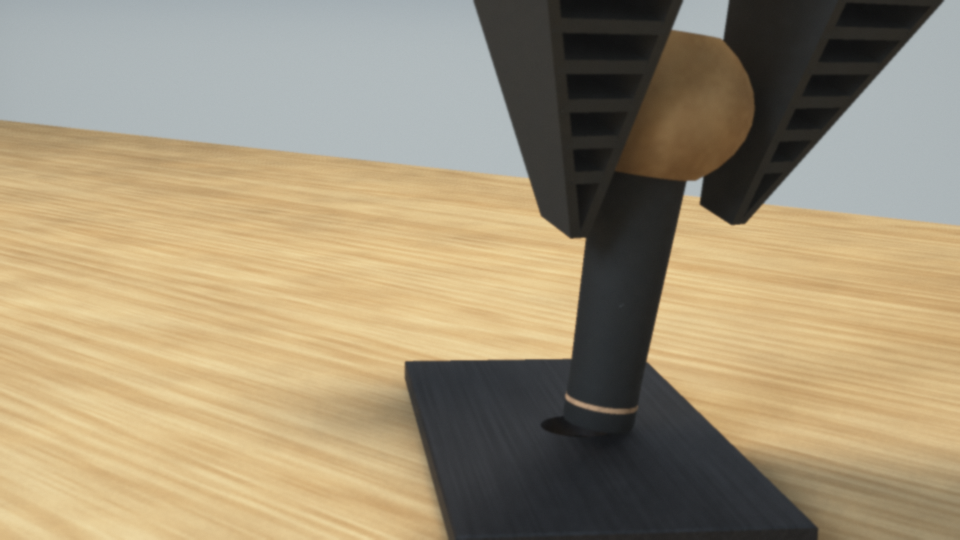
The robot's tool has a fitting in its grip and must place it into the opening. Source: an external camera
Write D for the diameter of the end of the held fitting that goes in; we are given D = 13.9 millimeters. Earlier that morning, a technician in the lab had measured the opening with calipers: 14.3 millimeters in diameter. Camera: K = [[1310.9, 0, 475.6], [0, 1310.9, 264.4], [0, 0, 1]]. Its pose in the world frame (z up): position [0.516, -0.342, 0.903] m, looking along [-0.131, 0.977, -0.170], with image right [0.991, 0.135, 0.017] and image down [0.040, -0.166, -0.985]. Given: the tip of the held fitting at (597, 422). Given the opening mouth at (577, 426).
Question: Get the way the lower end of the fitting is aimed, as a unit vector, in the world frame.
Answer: [-0.13, -0.02, -0.99]

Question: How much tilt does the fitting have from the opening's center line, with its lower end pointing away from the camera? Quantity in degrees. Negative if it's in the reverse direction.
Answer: -1

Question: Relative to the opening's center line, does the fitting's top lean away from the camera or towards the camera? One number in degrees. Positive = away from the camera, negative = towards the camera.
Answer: 1

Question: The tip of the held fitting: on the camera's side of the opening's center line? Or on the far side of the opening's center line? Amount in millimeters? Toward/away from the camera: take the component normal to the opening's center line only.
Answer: camera's side, 1.6 mm

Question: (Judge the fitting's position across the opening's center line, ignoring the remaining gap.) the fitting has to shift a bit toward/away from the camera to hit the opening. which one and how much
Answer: away, 1.6 mm

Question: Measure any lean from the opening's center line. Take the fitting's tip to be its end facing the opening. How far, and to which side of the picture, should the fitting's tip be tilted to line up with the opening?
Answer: 7° to the right

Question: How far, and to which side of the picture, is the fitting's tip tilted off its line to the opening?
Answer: 7° to the left

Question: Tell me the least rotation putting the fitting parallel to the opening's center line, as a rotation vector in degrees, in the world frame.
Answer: [1, -7, 0]

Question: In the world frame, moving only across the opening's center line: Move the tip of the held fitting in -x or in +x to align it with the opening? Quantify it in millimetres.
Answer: -x, 4.0 mm

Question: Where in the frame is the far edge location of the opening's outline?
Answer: (577, 415)

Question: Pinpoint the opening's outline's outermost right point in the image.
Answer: (614, 427)

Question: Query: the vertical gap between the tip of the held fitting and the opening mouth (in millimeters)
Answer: 1.4 mm

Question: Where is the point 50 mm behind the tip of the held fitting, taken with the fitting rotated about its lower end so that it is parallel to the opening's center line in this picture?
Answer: (606, 162)

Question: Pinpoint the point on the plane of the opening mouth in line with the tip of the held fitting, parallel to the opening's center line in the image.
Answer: (597, 429)

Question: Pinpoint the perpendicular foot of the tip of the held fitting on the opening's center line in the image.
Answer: (577, 418)
